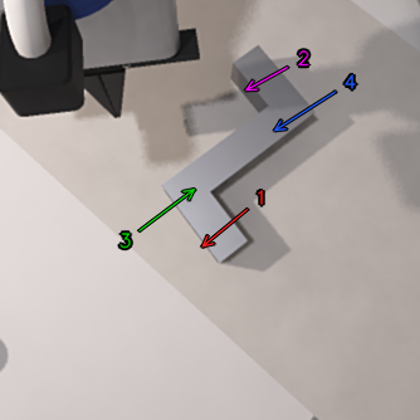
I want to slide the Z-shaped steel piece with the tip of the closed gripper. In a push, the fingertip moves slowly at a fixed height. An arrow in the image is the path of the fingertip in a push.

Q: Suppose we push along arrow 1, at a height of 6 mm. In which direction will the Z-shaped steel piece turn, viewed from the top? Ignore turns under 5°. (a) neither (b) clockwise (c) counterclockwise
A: b
